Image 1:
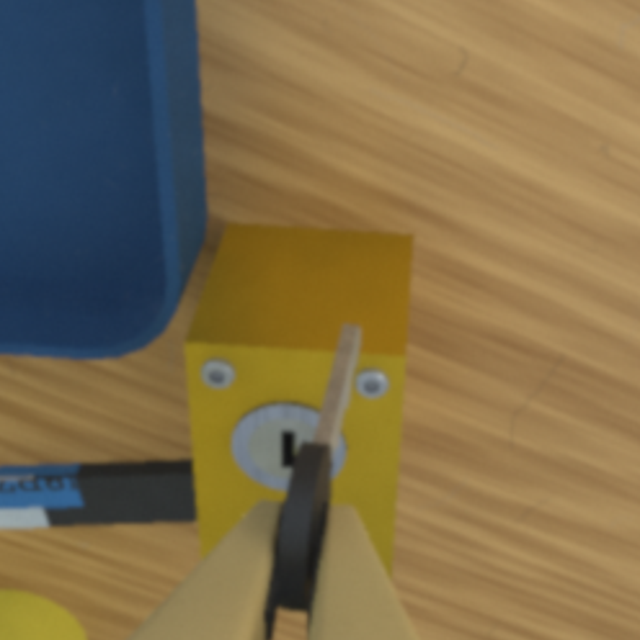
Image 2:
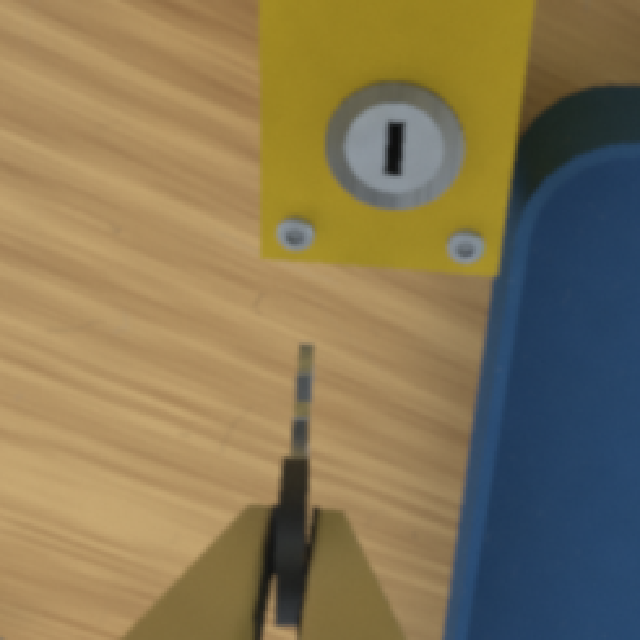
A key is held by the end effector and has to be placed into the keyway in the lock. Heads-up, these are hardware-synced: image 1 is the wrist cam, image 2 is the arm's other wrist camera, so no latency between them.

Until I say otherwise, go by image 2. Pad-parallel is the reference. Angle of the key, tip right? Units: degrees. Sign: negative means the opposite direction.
-3.7
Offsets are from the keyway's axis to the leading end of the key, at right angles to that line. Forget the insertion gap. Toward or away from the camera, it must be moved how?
Toward the camera
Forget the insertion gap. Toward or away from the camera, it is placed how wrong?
Too far away from the camera
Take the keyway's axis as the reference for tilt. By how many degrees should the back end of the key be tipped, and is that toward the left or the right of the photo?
3.6°, toward the left.
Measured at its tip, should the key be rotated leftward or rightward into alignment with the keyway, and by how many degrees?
Rightward, 3.6°
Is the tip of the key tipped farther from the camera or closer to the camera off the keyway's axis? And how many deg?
farther, 0.9°
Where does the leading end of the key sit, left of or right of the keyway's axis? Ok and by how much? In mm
left, 8.6 mm
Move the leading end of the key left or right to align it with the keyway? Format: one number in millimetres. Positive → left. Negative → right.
-8.6
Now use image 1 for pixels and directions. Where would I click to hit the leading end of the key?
(353, 335)
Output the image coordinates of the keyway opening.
(288, 449)
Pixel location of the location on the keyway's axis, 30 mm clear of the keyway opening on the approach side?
(262, 581)
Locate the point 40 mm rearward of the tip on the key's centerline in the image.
(306, 526)
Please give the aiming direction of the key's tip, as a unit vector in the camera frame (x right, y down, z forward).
[0.09, -0.55, 0.83]
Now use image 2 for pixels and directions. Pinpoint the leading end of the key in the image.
(306, 349)
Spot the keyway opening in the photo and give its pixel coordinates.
(394, 148)
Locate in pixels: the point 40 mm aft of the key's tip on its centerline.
(292, 541)
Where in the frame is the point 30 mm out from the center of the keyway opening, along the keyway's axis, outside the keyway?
(384, 256)
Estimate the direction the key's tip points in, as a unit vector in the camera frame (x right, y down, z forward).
[-0.03, -0.54, 0.84]
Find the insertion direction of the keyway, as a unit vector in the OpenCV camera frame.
[0.03, -0.54, 0.84]
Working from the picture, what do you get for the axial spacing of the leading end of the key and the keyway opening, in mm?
7.9 mm
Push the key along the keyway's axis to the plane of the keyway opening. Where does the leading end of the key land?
(312, 320)
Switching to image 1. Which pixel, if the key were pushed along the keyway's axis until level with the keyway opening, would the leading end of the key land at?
(357, 306)
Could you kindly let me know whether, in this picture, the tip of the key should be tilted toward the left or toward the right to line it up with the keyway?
The tip should be tilted toward the left.
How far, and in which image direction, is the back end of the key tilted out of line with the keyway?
3.6° to the left
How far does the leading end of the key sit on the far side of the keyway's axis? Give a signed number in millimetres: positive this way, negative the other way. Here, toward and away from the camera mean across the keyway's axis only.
-32.5
